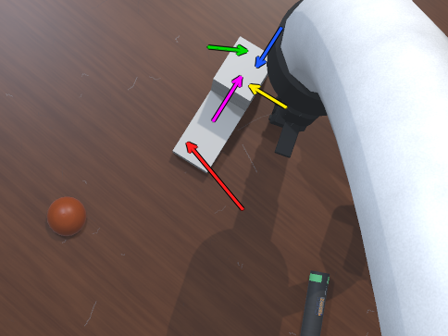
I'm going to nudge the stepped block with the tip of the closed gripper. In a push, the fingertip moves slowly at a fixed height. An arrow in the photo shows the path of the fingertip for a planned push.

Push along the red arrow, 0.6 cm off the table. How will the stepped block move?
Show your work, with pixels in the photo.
The push goes from [242, 208] to [188, 143].
In the photo, it goes mostly up.
The center of mass is at [233, 90].
The push's line passes left of the center of mass.
Pushing up, left of the center of mass, turns it clockwise.
Answer: It slides, and turns clockwise by about 30° (seen from above).
